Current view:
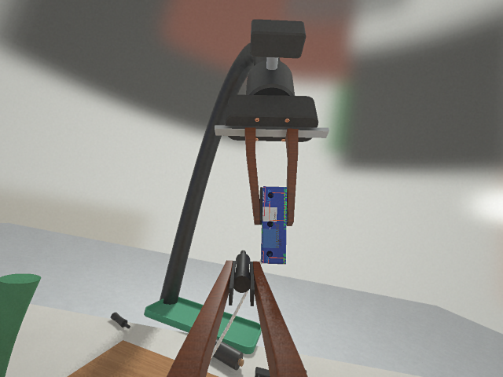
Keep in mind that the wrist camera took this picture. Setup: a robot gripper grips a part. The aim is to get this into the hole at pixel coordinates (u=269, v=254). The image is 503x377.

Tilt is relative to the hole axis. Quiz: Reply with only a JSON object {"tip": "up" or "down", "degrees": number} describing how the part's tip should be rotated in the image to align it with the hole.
{"tip": "down", "degrees": 14}
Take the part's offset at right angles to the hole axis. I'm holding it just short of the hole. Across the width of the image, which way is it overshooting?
To the left.
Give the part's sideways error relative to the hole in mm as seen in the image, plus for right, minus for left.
-22.2 mm
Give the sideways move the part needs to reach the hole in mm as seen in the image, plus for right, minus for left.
+22.2 mm
